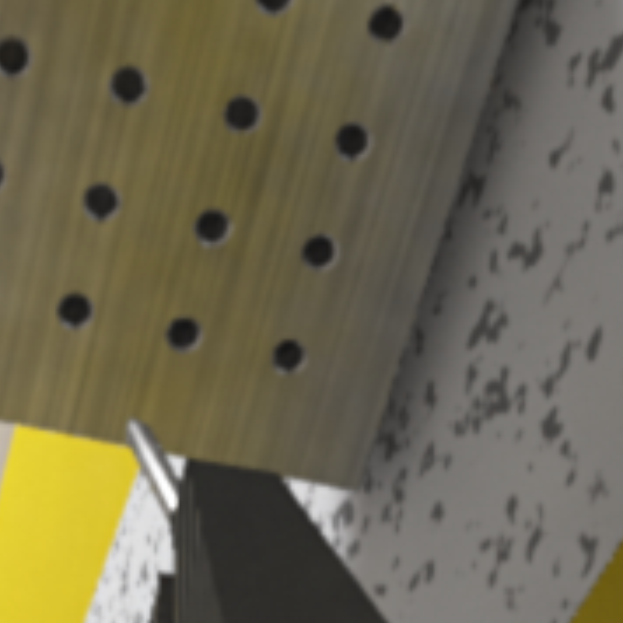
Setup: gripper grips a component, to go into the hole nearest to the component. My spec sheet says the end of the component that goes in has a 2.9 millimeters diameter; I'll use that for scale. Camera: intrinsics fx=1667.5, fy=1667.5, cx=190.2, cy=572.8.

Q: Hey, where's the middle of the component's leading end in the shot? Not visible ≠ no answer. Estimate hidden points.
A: (130, 419)

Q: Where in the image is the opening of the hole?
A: (75, 311)

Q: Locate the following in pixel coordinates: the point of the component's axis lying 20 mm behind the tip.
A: (170, 495)

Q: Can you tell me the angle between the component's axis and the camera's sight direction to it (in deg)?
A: 25°

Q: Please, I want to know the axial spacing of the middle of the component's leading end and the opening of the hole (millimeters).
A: 40 mm

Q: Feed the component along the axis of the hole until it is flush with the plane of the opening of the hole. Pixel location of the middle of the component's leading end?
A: (103, 308)

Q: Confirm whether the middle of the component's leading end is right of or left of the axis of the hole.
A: Right

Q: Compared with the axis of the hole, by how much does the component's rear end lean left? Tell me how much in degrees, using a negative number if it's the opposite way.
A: -6

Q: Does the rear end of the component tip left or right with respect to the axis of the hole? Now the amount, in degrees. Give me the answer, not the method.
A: Right, 6°

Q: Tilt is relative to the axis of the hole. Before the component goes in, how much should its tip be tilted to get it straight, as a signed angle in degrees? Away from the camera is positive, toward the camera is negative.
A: +2°
